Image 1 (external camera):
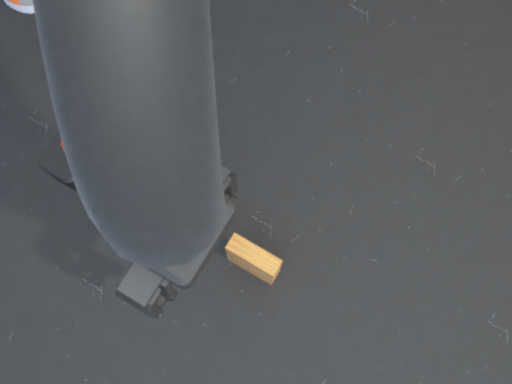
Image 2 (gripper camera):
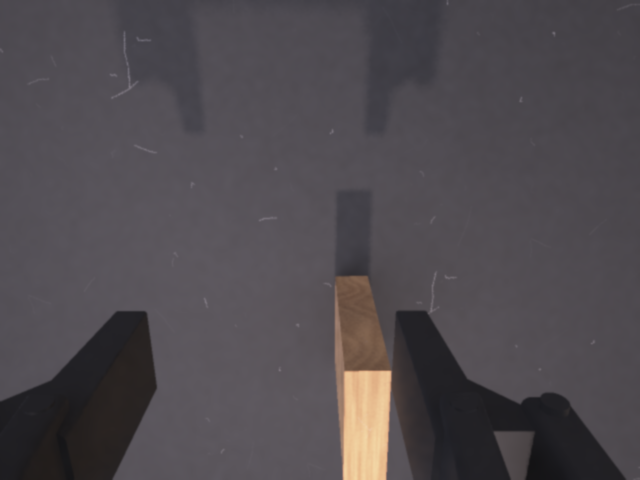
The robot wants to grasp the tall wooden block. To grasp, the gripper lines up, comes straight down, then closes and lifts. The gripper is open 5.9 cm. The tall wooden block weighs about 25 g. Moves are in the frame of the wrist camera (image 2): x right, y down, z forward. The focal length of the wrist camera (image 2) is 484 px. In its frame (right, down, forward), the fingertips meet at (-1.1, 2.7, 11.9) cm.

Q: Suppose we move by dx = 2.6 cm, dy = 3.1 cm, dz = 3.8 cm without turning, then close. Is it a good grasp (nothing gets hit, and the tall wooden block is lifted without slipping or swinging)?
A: No

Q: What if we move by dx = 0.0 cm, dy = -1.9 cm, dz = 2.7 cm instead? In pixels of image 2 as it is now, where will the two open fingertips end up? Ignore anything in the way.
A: (183, 267) and (379, 267)

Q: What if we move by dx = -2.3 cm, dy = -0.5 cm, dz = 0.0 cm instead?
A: (60, 330) and (301, 330)

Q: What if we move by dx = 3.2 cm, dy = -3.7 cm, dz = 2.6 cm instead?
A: (290, 205) and (487, 206)

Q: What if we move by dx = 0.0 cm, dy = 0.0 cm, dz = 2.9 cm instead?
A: (185, 329) and (378, 329)
